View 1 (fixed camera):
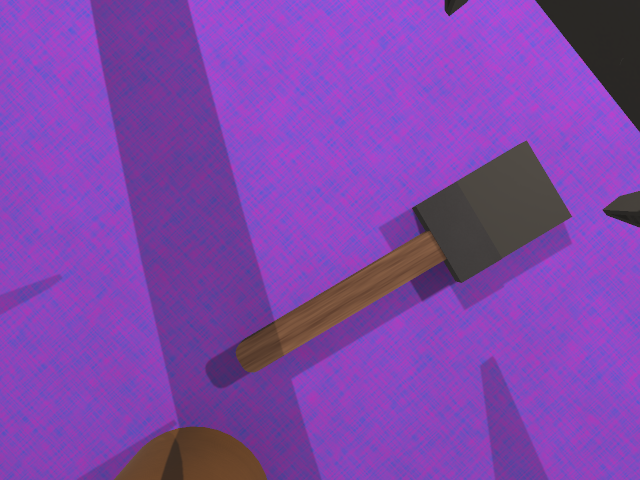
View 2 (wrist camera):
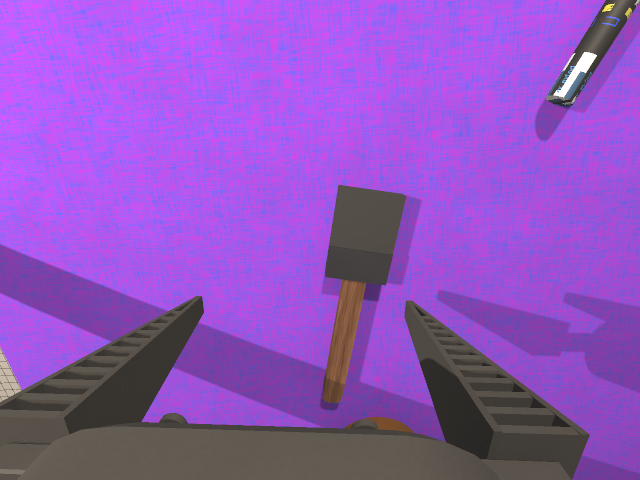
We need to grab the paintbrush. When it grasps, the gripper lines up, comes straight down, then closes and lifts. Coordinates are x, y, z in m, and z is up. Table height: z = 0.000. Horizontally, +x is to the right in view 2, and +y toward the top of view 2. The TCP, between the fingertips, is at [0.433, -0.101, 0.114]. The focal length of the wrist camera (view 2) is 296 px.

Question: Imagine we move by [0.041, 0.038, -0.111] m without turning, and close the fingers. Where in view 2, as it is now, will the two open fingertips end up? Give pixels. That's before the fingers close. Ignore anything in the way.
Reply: [311, 181] and [429, 183]

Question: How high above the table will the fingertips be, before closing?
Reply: 0.004 m

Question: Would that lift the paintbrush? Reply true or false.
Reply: false
